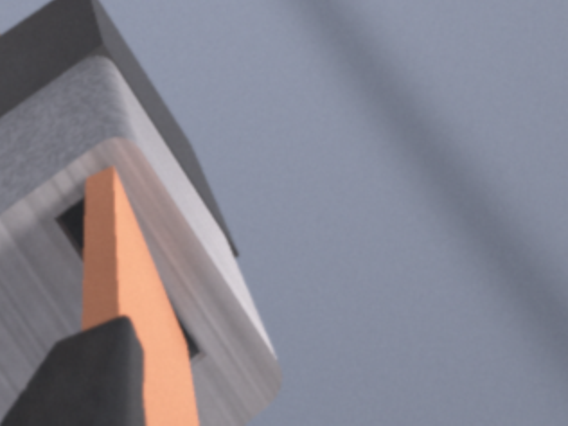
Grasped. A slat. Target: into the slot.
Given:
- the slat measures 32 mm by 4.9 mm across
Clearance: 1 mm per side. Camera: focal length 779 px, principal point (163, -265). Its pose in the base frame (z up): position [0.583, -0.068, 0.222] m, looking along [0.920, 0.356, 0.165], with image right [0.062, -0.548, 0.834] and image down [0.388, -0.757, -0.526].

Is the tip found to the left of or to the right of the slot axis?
Right

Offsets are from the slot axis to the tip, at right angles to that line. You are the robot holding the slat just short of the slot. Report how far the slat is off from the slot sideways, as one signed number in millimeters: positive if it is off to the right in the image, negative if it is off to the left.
+1.7 mm

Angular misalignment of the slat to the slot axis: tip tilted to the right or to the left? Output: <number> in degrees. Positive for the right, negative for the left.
5.3

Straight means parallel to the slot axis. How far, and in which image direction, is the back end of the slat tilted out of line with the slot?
5.3° to the left

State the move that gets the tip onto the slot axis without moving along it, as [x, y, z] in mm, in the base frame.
[1.7, -3.6, -3.2]

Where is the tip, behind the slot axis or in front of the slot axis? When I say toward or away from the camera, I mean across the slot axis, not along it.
In front

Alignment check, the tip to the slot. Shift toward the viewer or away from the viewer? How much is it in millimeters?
Away, 4.8 mm

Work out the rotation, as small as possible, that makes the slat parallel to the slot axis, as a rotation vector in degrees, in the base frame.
[-2, 4, 3]

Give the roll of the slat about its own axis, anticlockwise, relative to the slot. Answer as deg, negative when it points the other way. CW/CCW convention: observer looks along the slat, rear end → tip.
-9.8

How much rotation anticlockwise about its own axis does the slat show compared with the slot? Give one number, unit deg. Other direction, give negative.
-9.8

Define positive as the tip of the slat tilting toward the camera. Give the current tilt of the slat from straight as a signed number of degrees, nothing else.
-1.8

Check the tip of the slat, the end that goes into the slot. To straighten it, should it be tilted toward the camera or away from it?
Toward the camera
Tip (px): (136, 260)
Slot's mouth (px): (131, 287)
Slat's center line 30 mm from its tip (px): (147, 410)
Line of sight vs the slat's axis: 32.1°
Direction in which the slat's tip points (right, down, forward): [-0.08, 0.03, 1.00]
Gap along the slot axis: 1.1 mm
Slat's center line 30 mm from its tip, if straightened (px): (170, 410)
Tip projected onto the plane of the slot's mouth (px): (135, 256)
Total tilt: 5.5°
